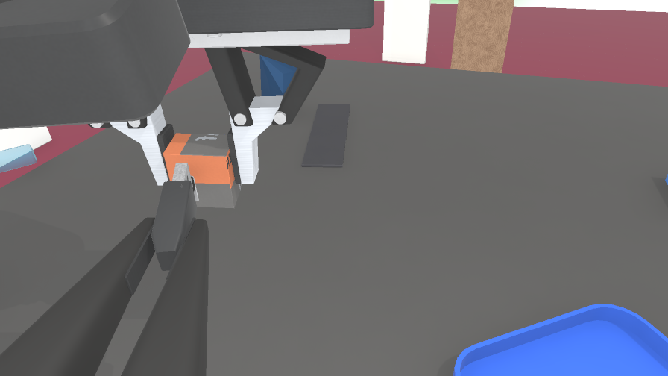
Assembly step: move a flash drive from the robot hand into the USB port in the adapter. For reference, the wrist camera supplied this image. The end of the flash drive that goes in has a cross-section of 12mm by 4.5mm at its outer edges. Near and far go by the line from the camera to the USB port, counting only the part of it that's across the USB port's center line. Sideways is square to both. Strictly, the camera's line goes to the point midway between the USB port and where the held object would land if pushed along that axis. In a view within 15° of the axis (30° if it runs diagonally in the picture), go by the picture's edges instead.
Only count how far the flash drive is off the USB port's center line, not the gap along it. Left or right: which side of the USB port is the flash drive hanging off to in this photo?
left
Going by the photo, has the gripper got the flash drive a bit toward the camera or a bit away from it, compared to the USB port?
A bit toward the camera, 8.3 mm.
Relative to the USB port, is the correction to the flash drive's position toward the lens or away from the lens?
Away from the lens
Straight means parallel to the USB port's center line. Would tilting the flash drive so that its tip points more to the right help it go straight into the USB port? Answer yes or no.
yes
